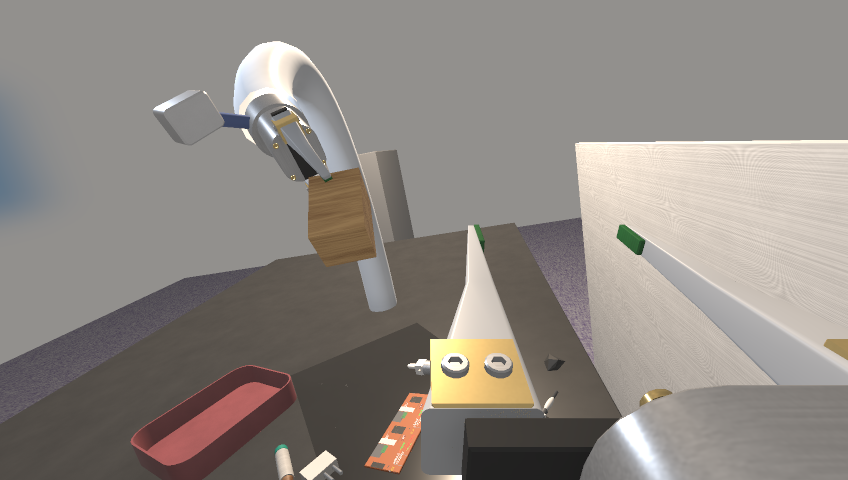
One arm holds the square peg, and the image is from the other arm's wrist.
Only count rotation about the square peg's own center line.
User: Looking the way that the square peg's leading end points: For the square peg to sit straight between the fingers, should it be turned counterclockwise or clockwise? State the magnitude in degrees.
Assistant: clockwise, 5°
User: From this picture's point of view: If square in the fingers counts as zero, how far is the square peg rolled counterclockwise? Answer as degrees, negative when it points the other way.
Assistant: -5
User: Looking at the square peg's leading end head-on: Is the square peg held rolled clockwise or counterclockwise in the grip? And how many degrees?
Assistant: clockwise, 5°
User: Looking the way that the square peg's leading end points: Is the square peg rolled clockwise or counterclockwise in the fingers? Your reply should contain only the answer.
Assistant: counterclockwise
